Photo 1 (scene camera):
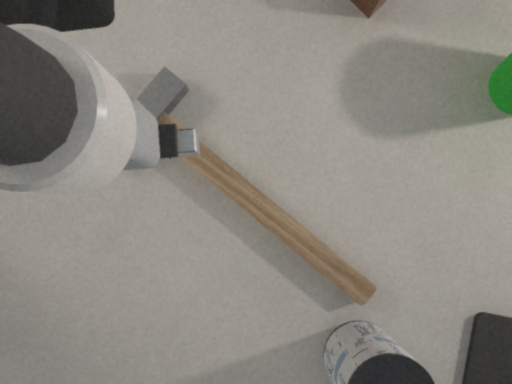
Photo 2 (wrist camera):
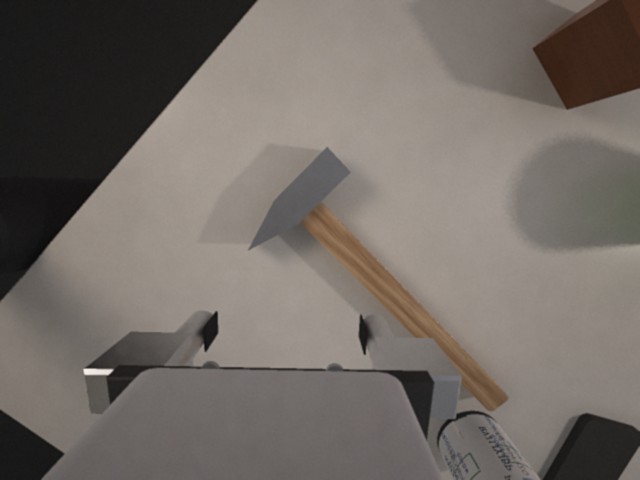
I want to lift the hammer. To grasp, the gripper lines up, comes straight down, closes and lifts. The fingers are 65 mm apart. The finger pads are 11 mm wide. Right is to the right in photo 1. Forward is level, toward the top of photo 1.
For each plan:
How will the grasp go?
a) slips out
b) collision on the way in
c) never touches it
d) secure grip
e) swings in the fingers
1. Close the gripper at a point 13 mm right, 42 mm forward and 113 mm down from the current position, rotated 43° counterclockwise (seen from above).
d
